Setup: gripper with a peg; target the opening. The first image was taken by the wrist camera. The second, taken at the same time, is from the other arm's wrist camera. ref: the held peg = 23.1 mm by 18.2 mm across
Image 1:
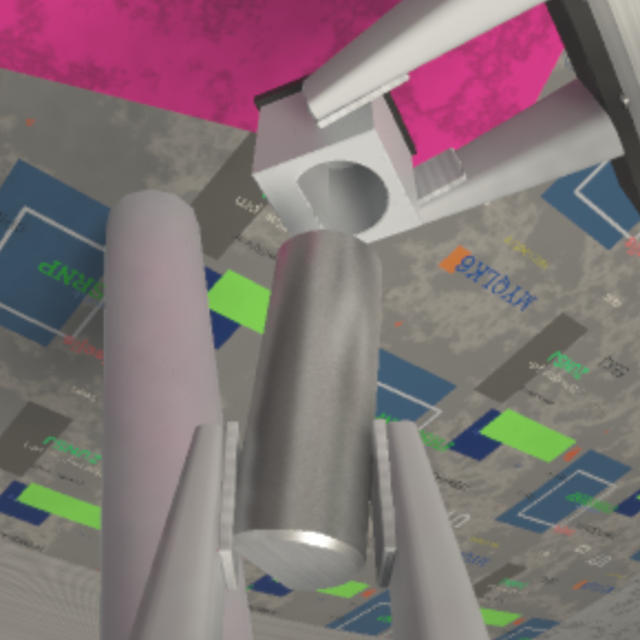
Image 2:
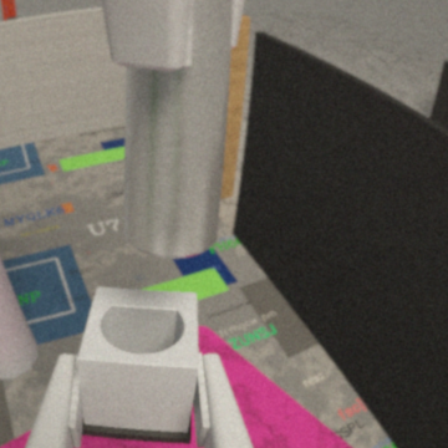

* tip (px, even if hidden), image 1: (327, 266)
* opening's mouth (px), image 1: (339, 201)
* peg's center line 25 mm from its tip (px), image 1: (317, 359)
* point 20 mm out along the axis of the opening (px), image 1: (340, 257)
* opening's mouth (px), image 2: (142, 323)
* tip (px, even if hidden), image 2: (170, 237)
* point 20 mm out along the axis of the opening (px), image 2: (144, 266)
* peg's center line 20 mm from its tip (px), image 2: (174, 160)
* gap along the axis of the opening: 29.1 mm
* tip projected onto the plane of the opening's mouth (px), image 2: (164, 324)
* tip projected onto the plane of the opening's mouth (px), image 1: (327, 183)

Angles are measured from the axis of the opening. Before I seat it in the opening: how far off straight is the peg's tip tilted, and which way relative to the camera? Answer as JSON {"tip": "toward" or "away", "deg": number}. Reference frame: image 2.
{"tip": "toward", "deg": 5}

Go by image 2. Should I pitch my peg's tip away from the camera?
Yes.

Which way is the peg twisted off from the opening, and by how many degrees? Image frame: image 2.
Counterclockwise, 4°

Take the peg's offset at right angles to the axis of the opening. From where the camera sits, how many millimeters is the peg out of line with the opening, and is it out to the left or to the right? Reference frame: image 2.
6.3 mm, to the right

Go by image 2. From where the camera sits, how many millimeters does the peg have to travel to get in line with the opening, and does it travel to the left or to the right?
6.3 mm, to the left
